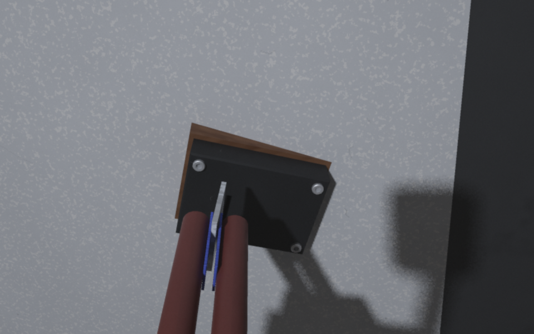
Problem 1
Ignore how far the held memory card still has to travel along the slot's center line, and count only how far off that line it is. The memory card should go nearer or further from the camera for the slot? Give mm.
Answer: Further, 24.2 mm.
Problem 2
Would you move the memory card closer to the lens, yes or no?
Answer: No
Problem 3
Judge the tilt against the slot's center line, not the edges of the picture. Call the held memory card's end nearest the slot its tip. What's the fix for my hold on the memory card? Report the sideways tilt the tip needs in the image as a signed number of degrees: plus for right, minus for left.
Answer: -4°
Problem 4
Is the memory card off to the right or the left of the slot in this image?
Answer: The left
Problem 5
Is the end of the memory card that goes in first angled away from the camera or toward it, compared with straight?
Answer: away
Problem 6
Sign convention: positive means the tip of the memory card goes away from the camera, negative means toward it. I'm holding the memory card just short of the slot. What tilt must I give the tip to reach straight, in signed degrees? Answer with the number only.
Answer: -3
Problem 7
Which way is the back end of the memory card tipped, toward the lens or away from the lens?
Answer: Toward the lens
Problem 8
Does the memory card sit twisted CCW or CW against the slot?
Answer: It sits twisted 5° CCW.
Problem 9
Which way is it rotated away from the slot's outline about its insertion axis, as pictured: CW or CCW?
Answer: CCW
